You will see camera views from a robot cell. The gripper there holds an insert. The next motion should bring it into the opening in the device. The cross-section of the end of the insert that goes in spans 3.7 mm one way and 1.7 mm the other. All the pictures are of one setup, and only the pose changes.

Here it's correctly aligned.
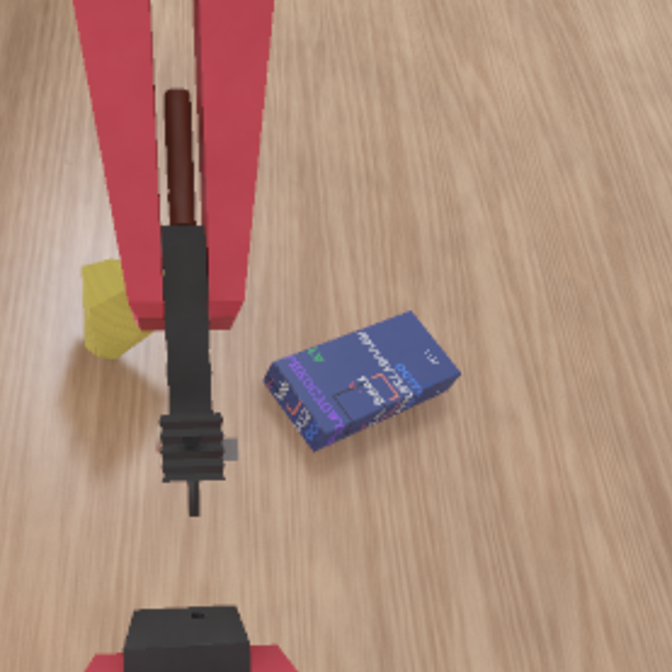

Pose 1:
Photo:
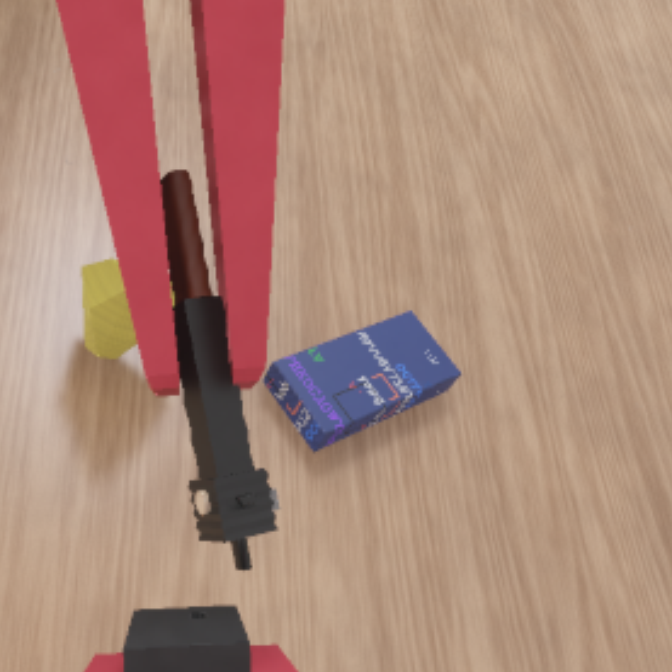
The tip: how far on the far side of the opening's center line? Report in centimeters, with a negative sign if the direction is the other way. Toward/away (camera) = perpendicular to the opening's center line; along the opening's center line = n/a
0.33

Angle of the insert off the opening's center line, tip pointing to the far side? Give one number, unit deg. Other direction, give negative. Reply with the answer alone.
0.3
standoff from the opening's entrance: 0.62 cm

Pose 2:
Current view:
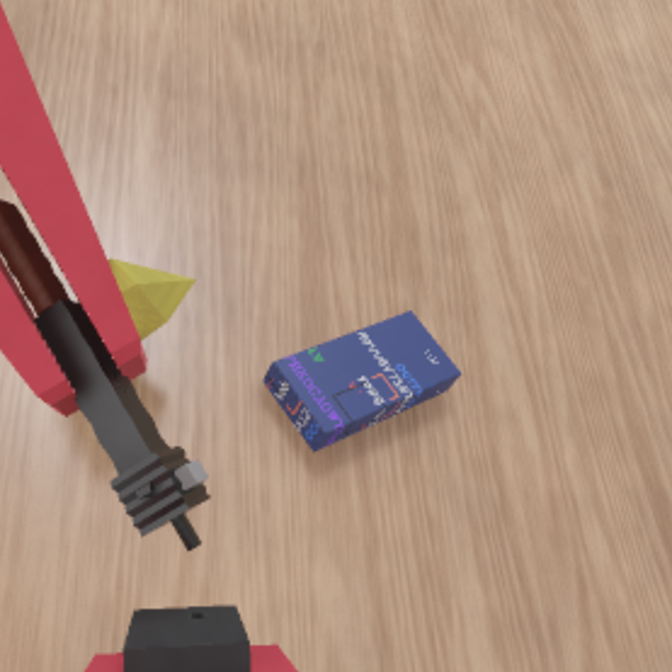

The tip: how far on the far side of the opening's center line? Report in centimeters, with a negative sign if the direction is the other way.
0.13

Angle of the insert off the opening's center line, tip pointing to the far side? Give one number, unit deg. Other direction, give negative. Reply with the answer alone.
-5.7
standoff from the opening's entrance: 1.00 cm

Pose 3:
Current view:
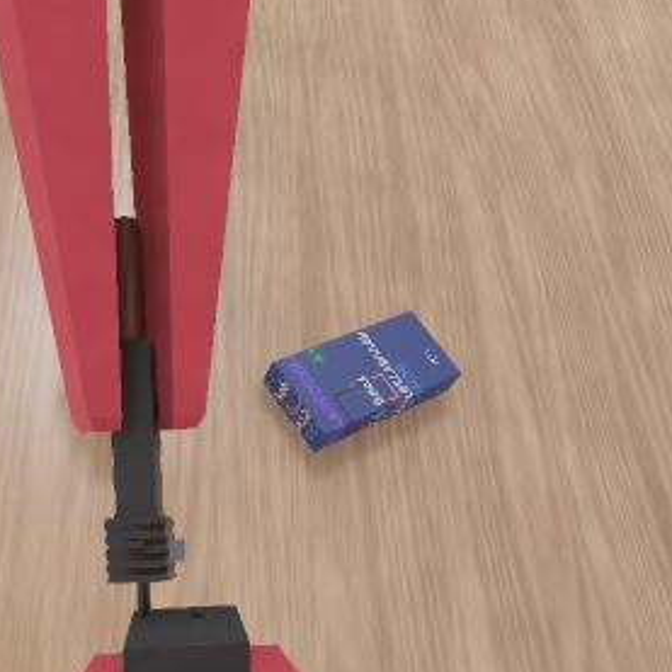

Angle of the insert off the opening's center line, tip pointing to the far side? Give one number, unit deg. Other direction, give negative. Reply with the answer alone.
-5.9
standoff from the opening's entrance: 0.03 cm

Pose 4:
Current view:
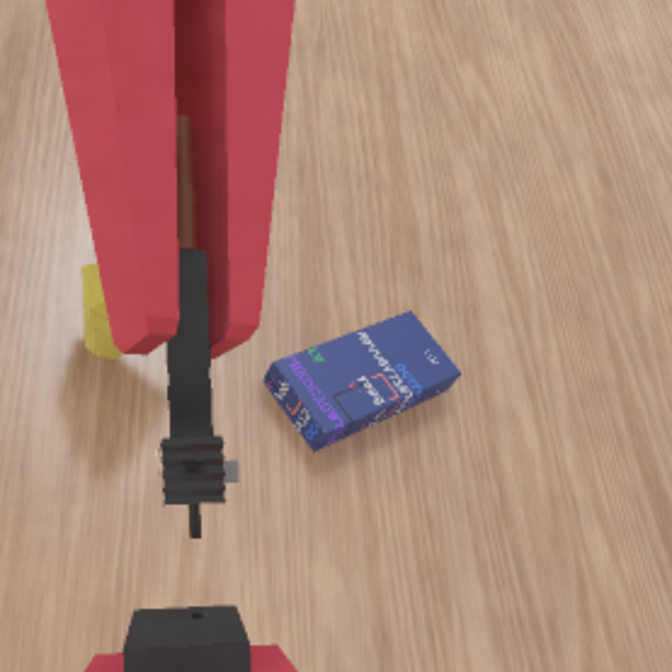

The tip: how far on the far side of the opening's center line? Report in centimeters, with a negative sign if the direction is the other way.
-0.01

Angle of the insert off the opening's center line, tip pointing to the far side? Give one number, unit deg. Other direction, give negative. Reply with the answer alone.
-0.4
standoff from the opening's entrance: 1.17 cm
